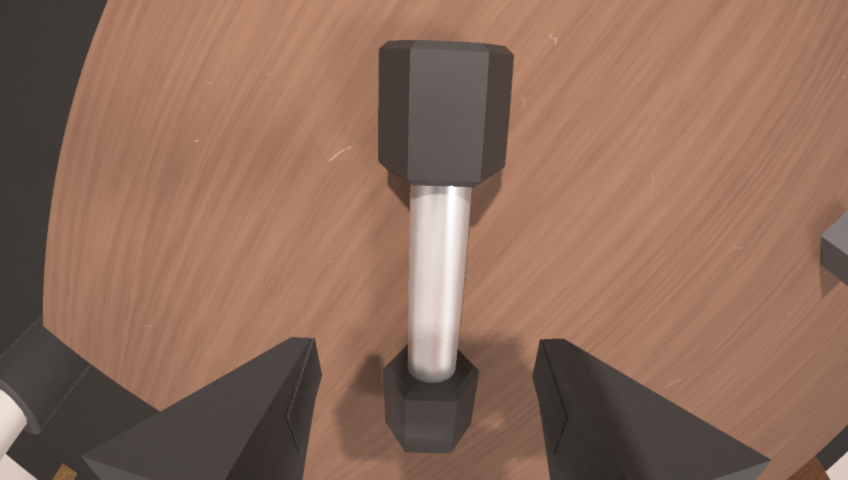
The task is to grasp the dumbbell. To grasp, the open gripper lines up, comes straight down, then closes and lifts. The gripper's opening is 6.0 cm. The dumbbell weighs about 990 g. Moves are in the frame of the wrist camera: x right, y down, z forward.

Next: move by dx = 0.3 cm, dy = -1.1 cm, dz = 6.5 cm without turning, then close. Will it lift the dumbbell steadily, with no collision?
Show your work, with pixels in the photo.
Open fingertips: (362, 290) and (503, 291)
Their height above the table: 2.9 cm
Way in: clear.
The fingers overlap it by 0.4 cm from their tips.
They meet a corner or a slope.
That's too steep for friction to hold.
Answer: No.

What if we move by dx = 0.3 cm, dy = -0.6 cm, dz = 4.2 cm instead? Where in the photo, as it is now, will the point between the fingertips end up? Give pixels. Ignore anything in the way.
(434, 312)

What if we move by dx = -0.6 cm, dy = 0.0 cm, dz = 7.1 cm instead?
(412, 314)

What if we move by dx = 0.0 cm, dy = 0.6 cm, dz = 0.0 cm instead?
(427, 382)

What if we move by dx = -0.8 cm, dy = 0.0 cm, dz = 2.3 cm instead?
(400, 340)

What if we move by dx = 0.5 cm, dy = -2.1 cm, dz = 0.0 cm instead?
(445, 283)

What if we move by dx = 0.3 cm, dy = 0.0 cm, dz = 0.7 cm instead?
(439, 352)

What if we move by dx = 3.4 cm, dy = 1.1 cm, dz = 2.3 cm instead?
(528, 370)

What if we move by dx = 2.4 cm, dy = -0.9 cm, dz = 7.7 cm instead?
(479, 292)
